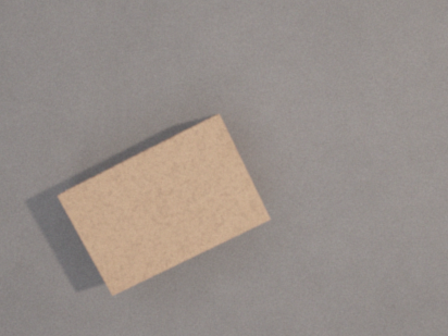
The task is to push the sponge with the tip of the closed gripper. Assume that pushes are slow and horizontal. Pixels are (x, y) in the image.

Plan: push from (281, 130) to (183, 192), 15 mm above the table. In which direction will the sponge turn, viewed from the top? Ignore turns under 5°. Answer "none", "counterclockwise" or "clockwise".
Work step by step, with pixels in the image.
In the image, it goes mostly left.
The center of mass is at (165, 203).
The push's line passes through the center of mass.
Pushing left, through the center of mass, slides it with almost no turn.
Answer: none
